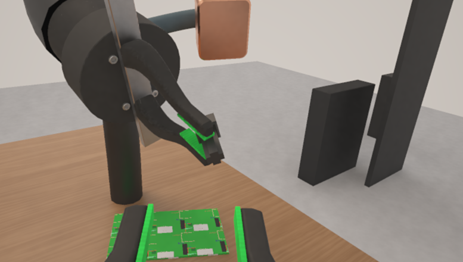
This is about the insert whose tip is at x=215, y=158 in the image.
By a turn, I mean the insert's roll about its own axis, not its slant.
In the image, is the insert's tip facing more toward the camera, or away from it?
toward
